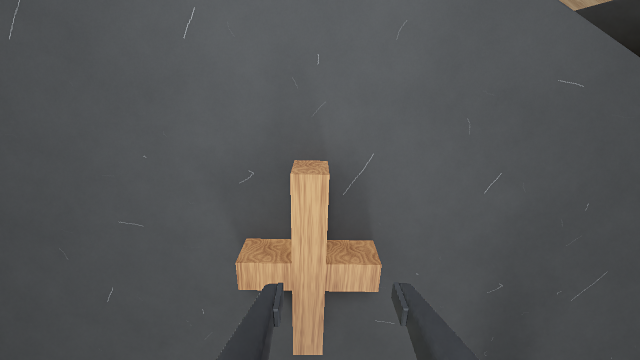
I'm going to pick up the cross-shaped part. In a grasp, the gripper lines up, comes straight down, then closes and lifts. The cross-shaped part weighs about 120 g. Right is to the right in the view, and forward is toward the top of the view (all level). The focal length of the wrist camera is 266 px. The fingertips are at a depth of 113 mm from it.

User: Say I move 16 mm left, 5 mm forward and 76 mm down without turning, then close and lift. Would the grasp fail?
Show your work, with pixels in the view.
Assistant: Open fingertips: (272, 203) and (339, 203)
Their height above the table: 27 mm
Way in: clear.
The fingers overlap it by 5 mm from their tips.
Width at the pads: 24 mm
Once gripped, the pads press on it head-on.
Weight: about 120 g
Center of mass: (309, 264), 59 mm horizontally from the middle of where it's gripped
The pads can hold that.
Answer: No
